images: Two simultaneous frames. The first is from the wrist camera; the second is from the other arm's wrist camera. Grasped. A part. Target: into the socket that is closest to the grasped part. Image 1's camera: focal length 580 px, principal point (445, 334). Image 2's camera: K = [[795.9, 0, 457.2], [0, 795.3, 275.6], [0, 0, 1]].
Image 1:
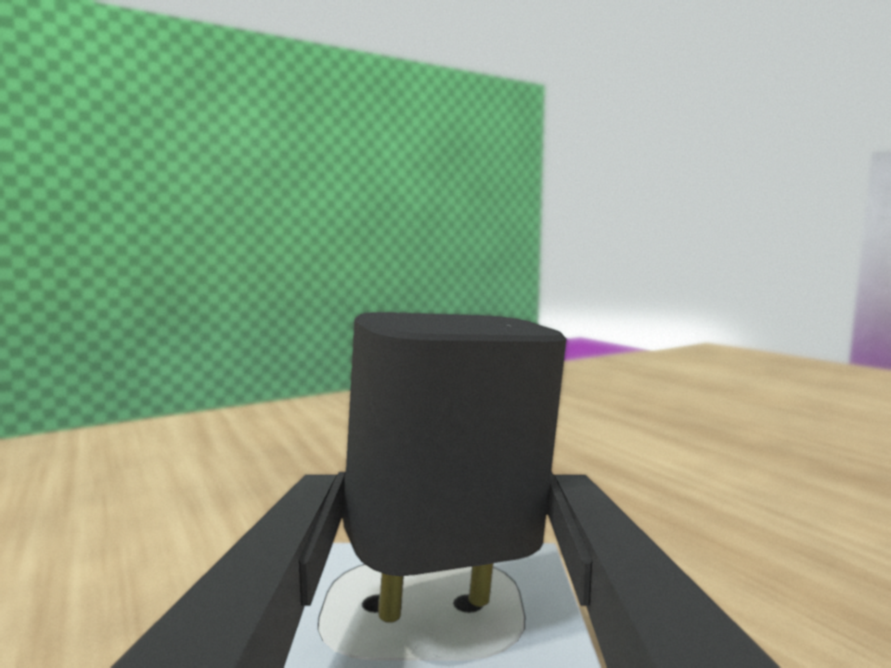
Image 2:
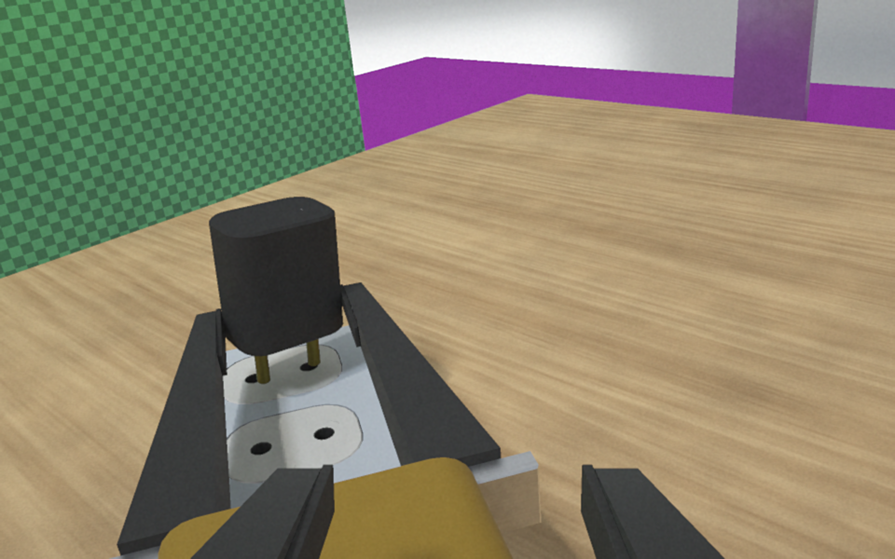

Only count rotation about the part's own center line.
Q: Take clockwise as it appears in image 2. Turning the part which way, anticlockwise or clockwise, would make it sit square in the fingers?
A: clockwise
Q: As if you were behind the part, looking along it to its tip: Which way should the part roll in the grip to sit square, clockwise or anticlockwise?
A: clockwise
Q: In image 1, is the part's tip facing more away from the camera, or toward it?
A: away
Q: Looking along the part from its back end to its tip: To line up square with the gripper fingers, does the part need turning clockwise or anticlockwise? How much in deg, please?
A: clockwise, 22°
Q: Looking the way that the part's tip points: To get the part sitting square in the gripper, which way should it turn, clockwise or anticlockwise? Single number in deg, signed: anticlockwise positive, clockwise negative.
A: -22
